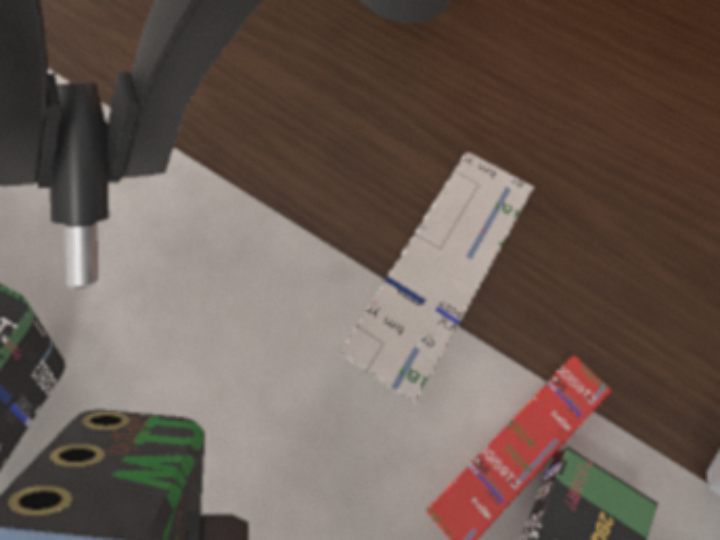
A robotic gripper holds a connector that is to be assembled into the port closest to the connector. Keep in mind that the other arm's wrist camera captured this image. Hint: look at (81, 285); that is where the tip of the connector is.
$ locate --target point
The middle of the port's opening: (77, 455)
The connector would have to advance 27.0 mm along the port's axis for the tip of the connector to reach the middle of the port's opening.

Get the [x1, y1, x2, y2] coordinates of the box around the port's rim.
[58, 447, 96, 463]

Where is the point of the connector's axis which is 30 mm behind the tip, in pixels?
(77, 102)

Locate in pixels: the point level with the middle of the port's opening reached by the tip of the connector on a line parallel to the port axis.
(70, 456)

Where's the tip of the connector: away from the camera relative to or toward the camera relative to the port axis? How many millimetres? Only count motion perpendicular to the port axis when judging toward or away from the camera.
toward, 0.4 mm

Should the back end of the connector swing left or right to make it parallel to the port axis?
right

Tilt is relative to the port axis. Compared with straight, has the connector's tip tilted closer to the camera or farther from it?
Farther from the camera.

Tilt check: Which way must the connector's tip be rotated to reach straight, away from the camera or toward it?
The tip must be rotated 5.4° toward the camera.
